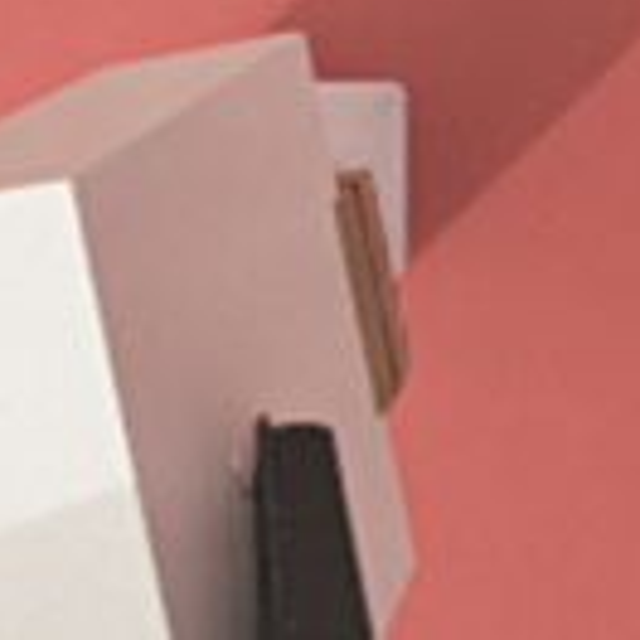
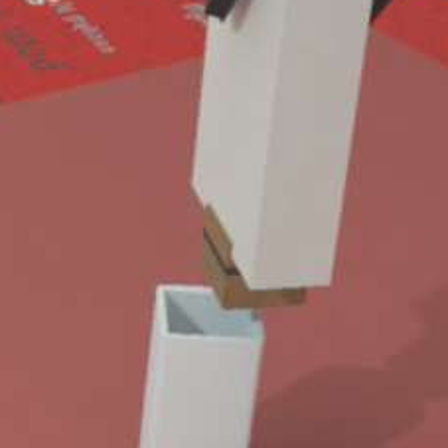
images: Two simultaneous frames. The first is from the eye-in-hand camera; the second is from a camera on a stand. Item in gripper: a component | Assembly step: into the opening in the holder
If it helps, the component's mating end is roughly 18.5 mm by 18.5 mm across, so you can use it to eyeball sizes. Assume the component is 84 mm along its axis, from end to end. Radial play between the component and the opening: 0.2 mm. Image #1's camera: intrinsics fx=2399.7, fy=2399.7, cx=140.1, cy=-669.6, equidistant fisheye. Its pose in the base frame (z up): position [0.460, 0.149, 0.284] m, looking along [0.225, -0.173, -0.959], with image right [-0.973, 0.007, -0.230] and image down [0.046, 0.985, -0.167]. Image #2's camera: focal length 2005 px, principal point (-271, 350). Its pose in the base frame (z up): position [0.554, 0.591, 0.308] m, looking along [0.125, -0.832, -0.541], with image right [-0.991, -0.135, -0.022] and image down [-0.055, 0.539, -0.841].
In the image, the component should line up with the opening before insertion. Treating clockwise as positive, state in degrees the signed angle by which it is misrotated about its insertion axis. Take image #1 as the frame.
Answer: -12°
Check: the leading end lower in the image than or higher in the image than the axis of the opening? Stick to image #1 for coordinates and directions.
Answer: higher
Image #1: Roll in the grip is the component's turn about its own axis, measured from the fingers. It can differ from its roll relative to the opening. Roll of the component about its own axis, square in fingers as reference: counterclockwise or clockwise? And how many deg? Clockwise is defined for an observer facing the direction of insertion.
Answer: counterclockwise, 12 degrees
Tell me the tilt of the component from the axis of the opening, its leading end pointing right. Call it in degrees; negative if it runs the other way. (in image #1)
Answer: 1
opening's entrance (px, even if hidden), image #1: (211, 278)
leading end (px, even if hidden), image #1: (291, 282)
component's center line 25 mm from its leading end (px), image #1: (233, 351)
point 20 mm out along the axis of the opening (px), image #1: (163, 328)
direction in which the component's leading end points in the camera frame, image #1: [0.24, 0.17, 0.96]
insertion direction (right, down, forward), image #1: [0.23, 0.17, 0.96]
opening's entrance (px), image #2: (209, 312)
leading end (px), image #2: (251, 287)
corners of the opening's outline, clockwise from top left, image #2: (164, 289), (249, 293), (255, 337), (168, 333)
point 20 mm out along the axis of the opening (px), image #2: (219, 234)
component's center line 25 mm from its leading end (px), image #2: (263, 187)
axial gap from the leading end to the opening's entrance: 6.4 mm
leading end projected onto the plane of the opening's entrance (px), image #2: (247, 311)
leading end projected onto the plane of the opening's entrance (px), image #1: (303, 267)
